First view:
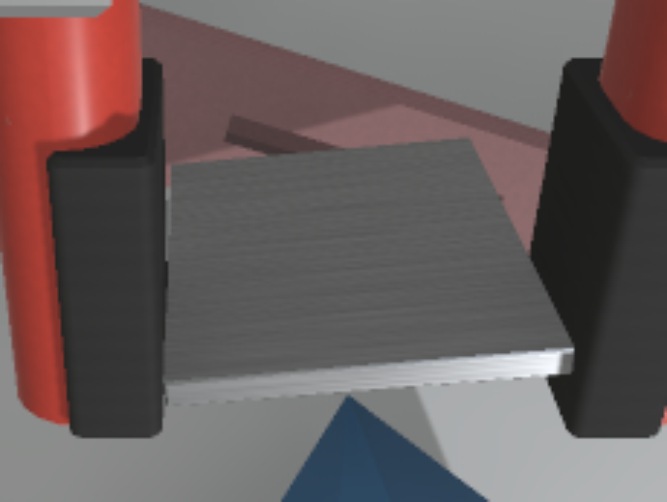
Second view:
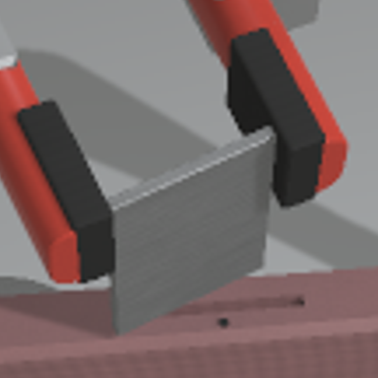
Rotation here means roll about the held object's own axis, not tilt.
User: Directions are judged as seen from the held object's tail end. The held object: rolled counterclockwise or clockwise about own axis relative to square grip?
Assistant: Counterclockwise

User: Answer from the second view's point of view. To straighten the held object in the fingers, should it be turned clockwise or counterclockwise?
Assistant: Clockwise
